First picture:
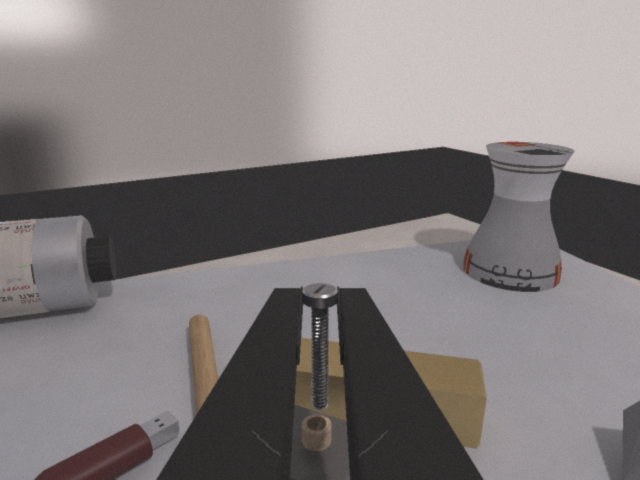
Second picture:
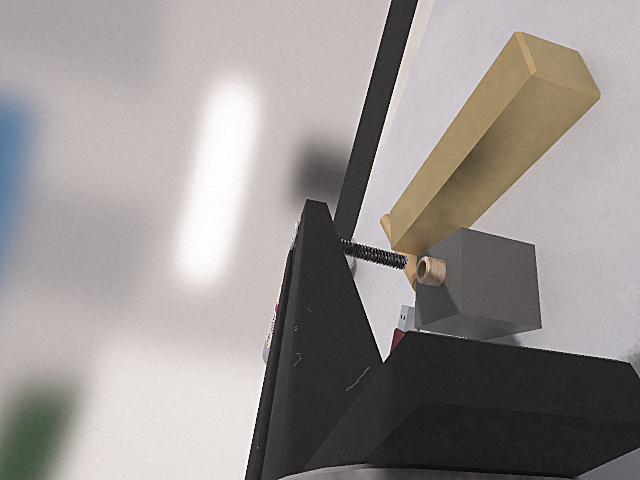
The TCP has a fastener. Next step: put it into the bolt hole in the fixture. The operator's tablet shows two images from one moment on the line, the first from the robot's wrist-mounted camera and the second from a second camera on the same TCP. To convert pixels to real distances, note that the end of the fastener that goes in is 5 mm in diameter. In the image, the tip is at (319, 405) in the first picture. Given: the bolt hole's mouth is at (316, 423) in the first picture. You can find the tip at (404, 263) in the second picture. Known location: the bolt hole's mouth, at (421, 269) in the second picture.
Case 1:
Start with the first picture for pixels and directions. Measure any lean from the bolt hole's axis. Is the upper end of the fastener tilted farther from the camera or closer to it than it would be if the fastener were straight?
farther

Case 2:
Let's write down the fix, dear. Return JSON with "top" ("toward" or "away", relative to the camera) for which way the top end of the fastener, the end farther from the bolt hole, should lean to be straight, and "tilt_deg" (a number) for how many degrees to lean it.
{"top": "toward", "tilt_deg": 3}

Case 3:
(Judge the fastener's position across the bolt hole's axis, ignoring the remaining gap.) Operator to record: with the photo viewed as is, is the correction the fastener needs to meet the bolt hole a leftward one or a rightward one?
Leftward

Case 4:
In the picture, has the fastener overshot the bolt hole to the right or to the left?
It has overshot to the right.

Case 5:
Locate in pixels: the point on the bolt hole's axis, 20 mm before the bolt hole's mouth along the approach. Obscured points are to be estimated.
(316, 367)

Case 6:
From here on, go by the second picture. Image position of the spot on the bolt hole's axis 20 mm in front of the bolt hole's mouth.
(364, 256)

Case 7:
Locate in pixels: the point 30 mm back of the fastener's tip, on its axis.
(315, 240)

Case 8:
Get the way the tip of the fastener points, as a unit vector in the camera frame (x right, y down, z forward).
[0.96, 0.25, 0.14]

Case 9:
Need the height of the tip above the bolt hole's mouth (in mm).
6.6 mm

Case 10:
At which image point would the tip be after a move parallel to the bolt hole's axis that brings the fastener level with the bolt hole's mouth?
(423, 267)

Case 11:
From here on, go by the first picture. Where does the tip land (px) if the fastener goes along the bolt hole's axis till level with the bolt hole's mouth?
(319, 423)

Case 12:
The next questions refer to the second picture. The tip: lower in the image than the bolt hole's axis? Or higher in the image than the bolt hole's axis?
Higher
